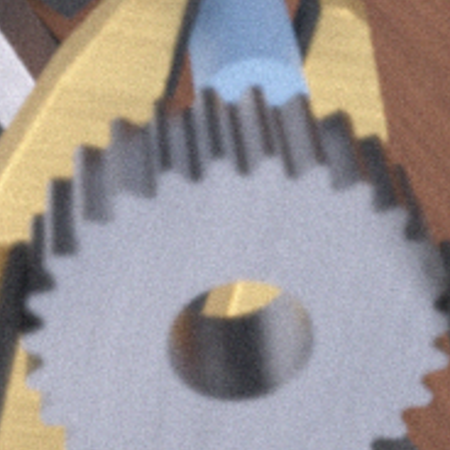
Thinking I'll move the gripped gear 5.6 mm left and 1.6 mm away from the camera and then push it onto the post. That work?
No. That move goes the wrong way. Shift the gripped gear 5.6 mm right and 1.6 mm away from the camera. Then slide it straight on.
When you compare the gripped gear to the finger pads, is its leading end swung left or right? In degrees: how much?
5.5 degrees left
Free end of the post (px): (255, 108)
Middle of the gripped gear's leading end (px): (227, 260)
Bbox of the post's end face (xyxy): [199, 58, 310, 156]
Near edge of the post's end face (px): (246, 59)
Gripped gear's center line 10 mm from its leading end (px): (237, 325)
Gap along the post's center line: 29.1 mm
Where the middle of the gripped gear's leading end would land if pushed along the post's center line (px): (203, 105)
